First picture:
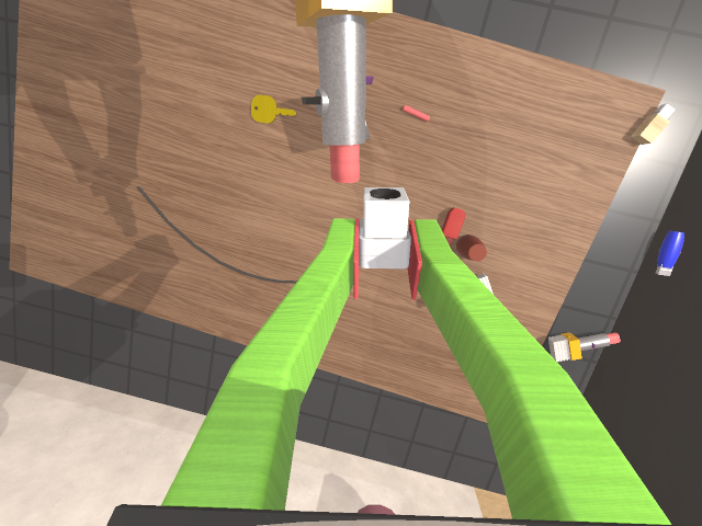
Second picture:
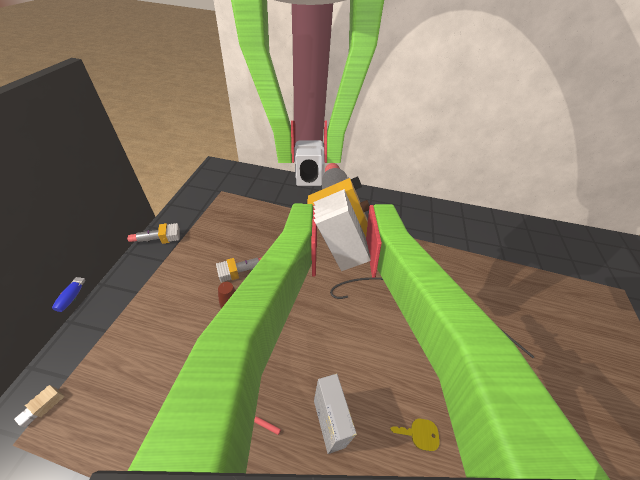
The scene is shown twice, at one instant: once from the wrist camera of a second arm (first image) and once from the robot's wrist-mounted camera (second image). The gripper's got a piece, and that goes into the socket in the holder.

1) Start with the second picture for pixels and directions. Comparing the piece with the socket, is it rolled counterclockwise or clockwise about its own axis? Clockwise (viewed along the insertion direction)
counterclockwise
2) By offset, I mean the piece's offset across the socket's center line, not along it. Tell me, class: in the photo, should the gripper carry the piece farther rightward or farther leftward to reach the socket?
It should carry it farther leftward.
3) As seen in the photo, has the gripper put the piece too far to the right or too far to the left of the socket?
It has put it too far to the right.
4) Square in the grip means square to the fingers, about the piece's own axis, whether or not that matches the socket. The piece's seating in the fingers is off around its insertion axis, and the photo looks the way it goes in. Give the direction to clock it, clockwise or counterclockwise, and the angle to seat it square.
clockwise, 25°
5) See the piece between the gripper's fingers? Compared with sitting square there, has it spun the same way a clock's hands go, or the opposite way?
It has spun the opposite way to a clock's hands, by 25°.
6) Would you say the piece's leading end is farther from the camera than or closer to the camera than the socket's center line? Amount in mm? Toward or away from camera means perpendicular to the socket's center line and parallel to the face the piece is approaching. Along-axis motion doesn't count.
closer, 0.9 mm
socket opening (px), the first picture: [385, 193]
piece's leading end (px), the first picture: [345, 179]
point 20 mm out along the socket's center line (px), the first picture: [387, 131]
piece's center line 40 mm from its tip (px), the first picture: [341, 37]
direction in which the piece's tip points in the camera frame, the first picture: [0.02, 0.89, 0.46]
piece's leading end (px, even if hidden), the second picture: [333, 172]
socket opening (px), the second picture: [309, 171]
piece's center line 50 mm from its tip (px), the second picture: [340, 216]
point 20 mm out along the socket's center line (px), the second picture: [308, 185]
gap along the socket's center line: 5.1 mm
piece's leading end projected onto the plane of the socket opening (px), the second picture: [333, 169]
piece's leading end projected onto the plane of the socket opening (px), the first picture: [345, 194]
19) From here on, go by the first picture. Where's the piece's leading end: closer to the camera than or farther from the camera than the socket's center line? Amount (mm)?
closer, 1.3 mm
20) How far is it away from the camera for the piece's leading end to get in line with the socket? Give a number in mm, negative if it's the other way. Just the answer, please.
1.3
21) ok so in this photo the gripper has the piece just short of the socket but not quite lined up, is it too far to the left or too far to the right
too far to the left
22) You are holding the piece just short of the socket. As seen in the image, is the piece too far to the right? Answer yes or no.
No
